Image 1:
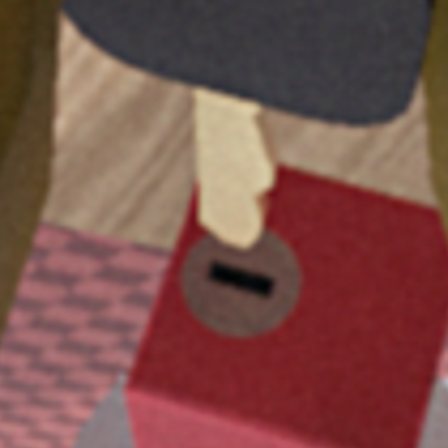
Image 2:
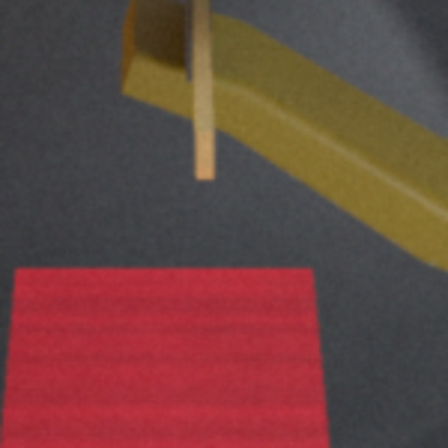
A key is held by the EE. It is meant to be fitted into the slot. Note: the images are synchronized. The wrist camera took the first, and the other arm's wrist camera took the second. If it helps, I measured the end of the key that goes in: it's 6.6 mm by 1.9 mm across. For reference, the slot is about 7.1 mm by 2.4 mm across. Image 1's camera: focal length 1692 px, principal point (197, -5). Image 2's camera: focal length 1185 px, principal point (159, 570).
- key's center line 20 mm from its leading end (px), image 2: (201, 65)
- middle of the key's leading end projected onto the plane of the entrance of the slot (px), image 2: (209, 329)
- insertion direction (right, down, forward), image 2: [0.00, 0.85, -0.53]
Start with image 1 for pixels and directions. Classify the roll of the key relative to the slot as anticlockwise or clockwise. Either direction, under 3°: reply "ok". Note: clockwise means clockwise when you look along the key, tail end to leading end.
ok
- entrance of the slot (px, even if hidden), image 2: (163, 320)
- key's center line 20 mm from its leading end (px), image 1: (239, 139)
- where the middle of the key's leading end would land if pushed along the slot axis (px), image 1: (239, 325)
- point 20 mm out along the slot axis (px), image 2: (163, 190)
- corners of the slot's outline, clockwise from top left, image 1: (212, 259), (276, 278), (269, 299), (205, 280)
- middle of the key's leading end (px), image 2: (205, 172)
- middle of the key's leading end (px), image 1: (239, 234)
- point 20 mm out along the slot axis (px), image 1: (241, 203)
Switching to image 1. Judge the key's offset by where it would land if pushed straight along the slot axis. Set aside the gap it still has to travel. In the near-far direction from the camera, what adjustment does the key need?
Move it farther from the camera.
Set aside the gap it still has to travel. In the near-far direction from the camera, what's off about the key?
It's too near the camera.
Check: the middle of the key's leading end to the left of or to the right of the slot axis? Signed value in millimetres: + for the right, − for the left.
0
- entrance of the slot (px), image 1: (240, 279)
